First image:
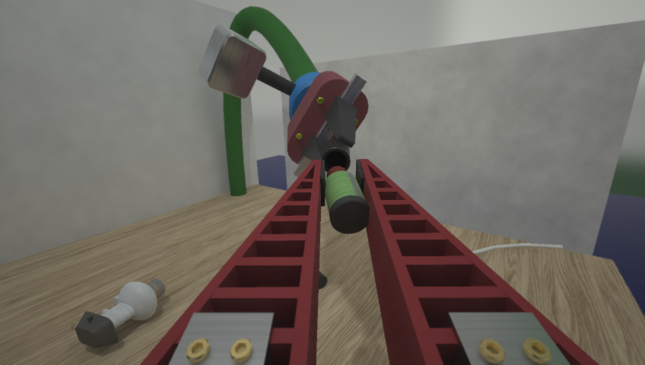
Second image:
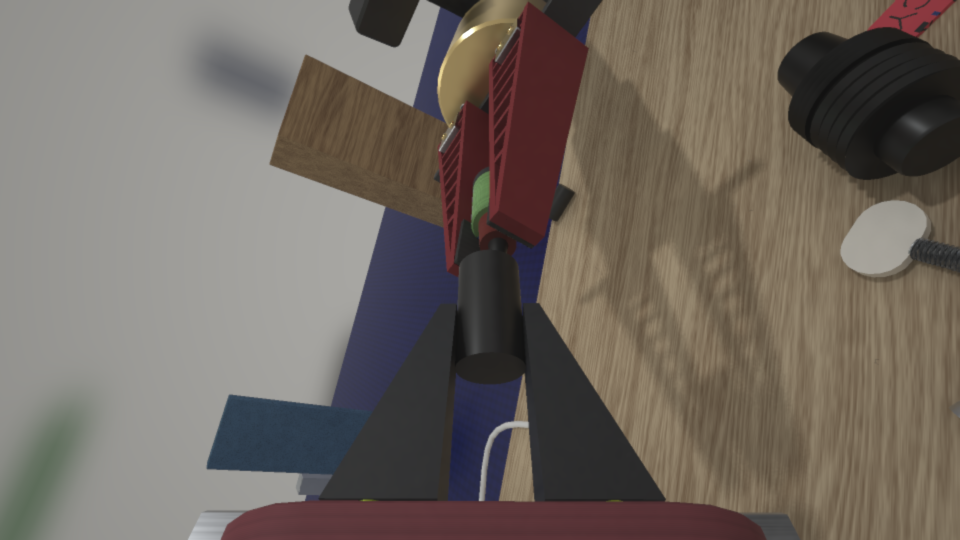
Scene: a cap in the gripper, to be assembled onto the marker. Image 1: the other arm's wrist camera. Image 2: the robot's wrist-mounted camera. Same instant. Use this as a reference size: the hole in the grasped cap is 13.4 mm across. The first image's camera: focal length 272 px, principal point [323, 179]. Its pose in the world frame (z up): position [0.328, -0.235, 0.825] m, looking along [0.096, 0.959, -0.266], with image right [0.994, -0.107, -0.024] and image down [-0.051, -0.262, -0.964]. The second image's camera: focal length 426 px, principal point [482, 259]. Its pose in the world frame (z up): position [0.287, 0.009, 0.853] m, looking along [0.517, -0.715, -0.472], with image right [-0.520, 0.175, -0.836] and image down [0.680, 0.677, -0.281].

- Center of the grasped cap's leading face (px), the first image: [335, 161]
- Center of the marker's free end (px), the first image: [334, 169]
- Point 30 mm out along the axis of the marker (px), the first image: [328, 150]
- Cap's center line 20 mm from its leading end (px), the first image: [336, 153]
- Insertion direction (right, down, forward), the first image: [0.11, 0.46, -0.88]
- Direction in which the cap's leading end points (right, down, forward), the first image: [-0.07, 0.35, -0.93]
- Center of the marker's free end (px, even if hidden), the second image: [498, 260]
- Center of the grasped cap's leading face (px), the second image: [488, 268]
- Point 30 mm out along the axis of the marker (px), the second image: [501, 334]
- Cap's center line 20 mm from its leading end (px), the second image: [489, 327]
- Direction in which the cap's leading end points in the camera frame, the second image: [0.00, -0.76, 0.65]
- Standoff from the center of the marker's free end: 4.4 mm
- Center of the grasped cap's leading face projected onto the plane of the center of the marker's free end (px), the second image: [488, 259]
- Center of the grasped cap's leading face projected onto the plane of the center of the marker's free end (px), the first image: [337, 165]

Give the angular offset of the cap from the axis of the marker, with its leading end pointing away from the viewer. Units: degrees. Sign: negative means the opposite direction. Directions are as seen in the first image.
-10

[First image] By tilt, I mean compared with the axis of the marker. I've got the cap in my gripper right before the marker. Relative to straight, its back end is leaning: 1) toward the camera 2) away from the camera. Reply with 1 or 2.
2

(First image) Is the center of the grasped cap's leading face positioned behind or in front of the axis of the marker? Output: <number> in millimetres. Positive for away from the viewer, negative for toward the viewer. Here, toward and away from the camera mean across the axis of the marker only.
-2.3

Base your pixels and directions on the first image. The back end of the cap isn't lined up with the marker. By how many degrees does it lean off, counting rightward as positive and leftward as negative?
+8°

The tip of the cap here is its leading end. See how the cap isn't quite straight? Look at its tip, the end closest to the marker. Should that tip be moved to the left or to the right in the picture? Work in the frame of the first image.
Right
